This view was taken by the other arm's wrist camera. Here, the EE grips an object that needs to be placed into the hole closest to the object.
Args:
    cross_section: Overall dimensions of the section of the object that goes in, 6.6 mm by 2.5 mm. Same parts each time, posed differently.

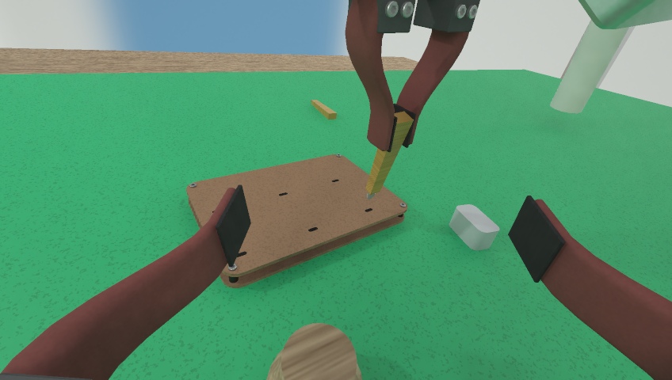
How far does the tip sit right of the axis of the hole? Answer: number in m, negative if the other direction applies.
-0.0013
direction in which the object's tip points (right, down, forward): [-0.16, 0.66, 0.73]
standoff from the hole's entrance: 0.0099 m

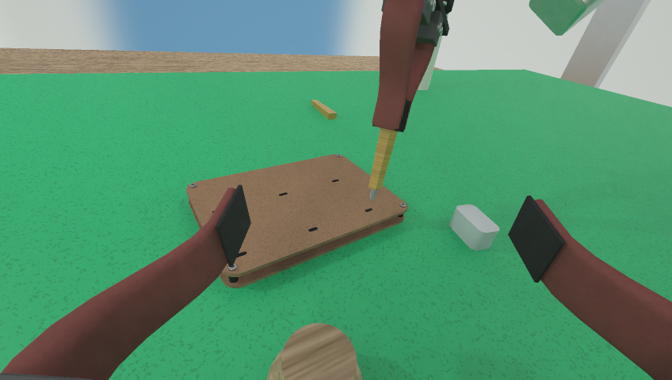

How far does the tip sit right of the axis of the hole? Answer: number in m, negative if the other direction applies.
0.0006
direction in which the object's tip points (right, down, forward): [-0.20, 0.95, 0.25]
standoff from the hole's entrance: 0.0106 m

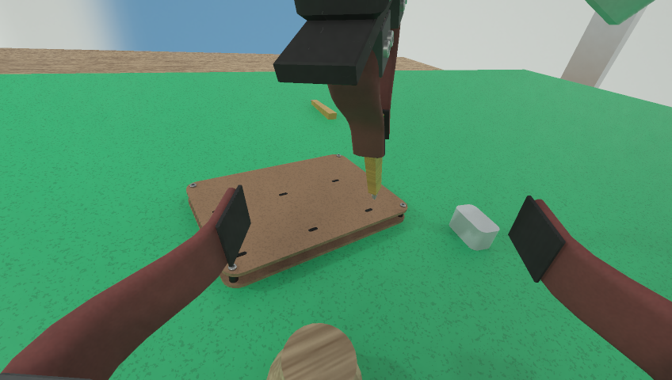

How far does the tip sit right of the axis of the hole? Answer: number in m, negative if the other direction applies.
0.0025
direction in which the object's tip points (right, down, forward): [0.12, 0.64, 0.76]
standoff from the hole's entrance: 0.0099 m

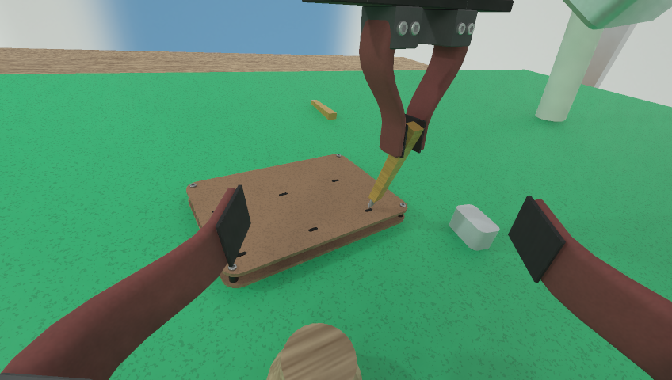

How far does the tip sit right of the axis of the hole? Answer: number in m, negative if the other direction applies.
0.0002
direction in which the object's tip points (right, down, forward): [-0.31, 0.73, 0.61]
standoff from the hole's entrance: 0.0014 m

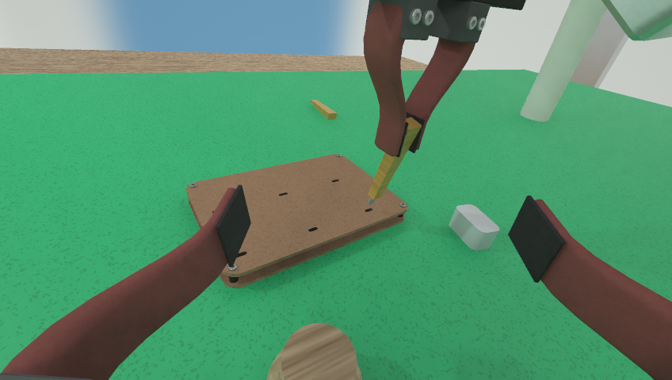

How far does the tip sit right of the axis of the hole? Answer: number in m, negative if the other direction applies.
0.0000
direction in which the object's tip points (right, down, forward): [-0.24, 0.68, 0.69]
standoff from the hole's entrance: 0.0066 m

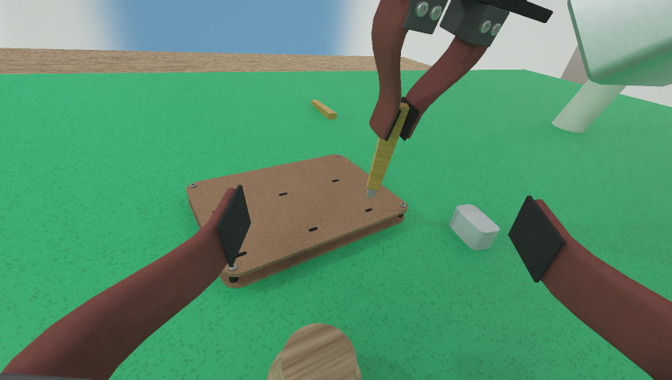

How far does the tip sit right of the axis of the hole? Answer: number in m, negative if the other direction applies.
-0.0013
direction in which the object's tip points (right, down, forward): [-0.18, 0.81, 0.56]
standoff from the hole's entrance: 0.0100 m

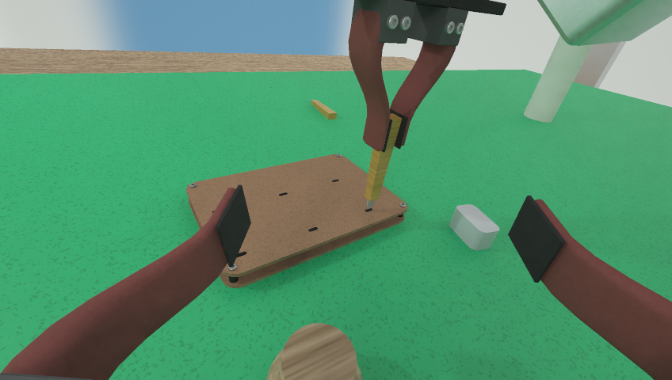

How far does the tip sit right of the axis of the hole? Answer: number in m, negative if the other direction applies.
0.0000
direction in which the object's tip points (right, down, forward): [-0.12, 0.83, 0.55]
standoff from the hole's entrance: 0.0018 m

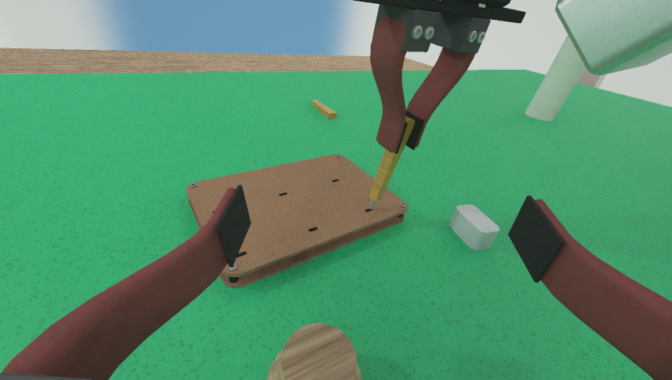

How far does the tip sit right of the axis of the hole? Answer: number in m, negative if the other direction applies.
0.0014
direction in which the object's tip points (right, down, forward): [-0.26, 0.84, 0.48]
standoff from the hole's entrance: 0.0008 m
